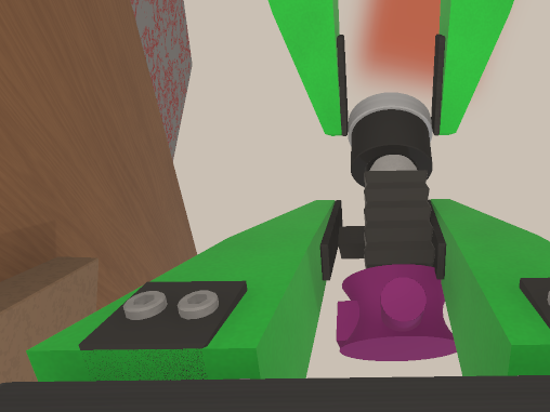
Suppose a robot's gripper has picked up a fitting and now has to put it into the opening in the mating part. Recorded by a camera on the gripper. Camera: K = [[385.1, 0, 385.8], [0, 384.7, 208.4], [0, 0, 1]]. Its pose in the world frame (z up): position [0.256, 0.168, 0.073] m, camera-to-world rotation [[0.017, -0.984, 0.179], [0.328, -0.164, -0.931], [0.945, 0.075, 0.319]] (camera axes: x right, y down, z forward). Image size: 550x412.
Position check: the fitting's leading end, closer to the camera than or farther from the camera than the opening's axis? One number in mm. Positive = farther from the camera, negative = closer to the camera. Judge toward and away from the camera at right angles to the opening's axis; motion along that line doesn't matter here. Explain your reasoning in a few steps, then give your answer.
Leading end at (392, 167), opening at (391, 171)
Gap along the axis ≈ 1.8 mm
Pushed straight in, it lands at (392, 163)
Its miss has a component of 7.6 px closer to the camera
Scale that way ≈ 1.53 px/mm
Offset = 7.6 / 1.53 = 5.0 mm
=> -5.0
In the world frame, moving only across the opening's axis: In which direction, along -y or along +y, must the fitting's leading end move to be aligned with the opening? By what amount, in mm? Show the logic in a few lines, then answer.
Move right ≈ -0.6 mm, along [0.06, 0.35, 0.93]
Move farther from the camera ≈ 5.0 mm, along [-0.35, -0.87, 0.35]
y: -0.6 × 0.35 + 5.0 × -0.87 = -4.6 mm
=> -y, 4.6 mm
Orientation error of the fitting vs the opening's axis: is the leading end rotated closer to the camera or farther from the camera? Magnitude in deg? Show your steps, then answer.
Leading end at (392, 167)
50 mm back along its center line: (398, 291)
If it were straight, that would be at (398, 291)
The difference has a component of 0.0 px farther from the camera
At about 1.03 px/mm, that's 0.0 / 1.03 = 0.0 mm
Its back end leans asin(0.0 / 50) = 0° that way
=> 0 degrees
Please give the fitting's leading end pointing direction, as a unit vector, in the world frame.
[0.93, -0.35, 0.08]
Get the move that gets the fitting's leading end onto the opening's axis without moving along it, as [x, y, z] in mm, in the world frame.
[-1.8, -4.5, 1.2]
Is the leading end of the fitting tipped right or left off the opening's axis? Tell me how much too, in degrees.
0 degrees
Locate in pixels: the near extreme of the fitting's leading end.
(392, 154)
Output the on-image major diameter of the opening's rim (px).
52 px
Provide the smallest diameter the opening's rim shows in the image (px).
31 px
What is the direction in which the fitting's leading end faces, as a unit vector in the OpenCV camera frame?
[-0.03, -0.86, 0.52]
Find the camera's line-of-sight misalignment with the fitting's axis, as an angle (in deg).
53 degrees
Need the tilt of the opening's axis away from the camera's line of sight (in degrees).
53 degrees
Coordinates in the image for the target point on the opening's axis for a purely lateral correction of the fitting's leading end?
(391, 174)
